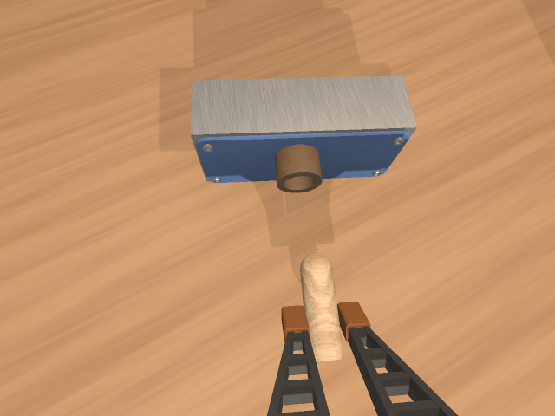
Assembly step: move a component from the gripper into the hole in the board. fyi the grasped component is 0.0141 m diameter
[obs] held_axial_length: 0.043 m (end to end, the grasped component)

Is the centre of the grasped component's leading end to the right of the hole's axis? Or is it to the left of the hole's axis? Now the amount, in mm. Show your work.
Tip at (314, 253), hole at (299, 183)
Gap along the axis ≈ 33.7 mm
Pushed straight in, it lands at (306, 186)
Its miss has a component of 7.1 px to the right
Scale that way ≈ 2.09 px/mm
Offset = 7.1 / 2.09 = 3.4 mm
Answer: right, 3.4 mm

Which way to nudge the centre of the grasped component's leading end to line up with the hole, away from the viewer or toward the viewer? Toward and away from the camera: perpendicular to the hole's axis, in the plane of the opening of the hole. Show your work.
Tip at (314, 253), hole at (299, 183)
Gap along the axis ≈ 33.7 mm
Pushed straight in, it lands at (306, 186)
Its miss has a component of 3.5 px away from the viewer
Scale that way ≈ 0.9 px/mm
Offset = 3.5 / 0.9 = 3.9 mm
Answer: toward

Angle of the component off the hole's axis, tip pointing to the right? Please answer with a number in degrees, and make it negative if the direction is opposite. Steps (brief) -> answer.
Tip at (314, 253)
30 mm back along its center line: (322, 324)
If it were straight, that would be at (322, 324)
The difference has a component of 0.0 px to the left
At about 2.43 px/mm, that's 0.0 / 2.43 = 0.0 mm
Its rear end leans asin(0.0 / 30) = 0° that way
Answer: 0
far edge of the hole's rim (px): (300, 189)
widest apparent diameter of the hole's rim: 31 px
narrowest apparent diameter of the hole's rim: 14 px
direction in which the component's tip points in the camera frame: [-0.07, -0.92, 0.38]
